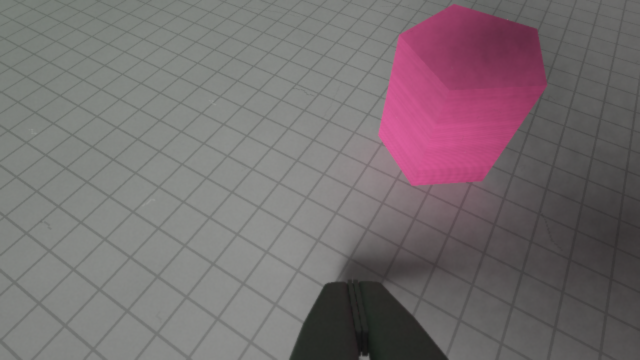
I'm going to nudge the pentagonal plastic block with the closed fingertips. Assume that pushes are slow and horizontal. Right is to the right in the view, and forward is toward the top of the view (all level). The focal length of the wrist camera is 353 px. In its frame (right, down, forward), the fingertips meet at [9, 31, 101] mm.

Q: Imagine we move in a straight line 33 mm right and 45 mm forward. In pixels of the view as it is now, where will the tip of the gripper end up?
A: [438, 163]

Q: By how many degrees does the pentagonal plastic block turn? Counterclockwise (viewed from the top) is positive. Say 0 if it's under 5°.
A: 0
